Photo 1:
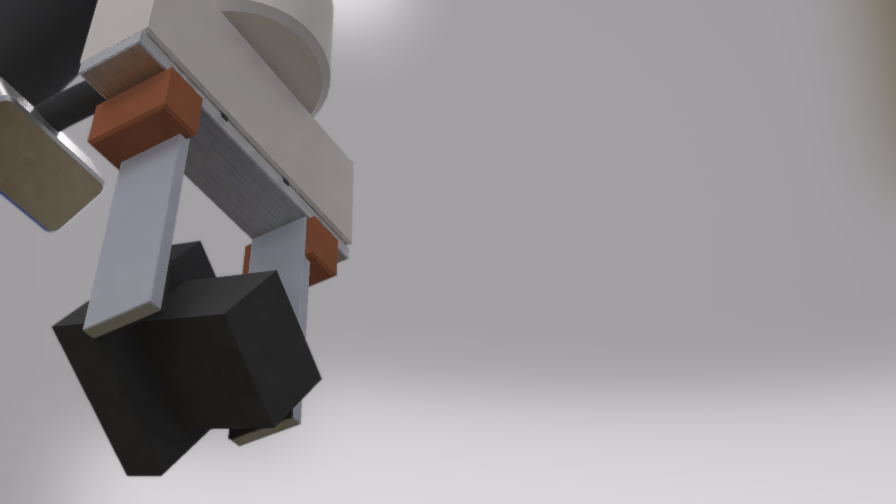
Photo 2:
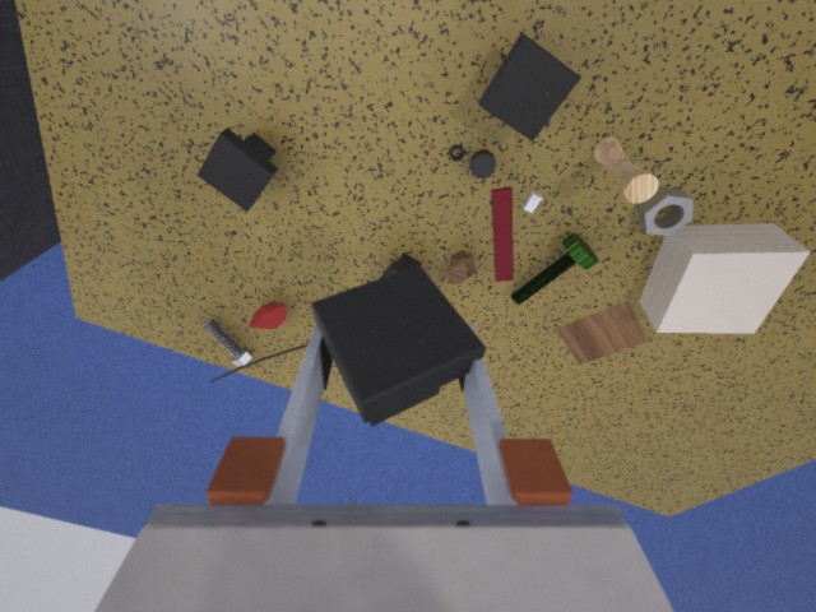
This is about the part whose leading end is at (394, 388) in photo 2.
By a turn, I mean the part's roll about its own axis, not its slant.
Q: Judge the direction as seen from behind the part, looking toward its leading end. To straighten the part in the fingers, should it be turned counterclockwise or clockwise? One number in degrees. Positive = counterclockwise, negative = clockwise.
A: -28
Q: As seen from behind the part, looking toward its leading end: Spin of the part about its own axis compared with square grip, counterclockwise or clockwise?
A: Counterclockwise
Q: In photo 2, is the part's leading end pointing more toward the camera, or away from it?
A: Away
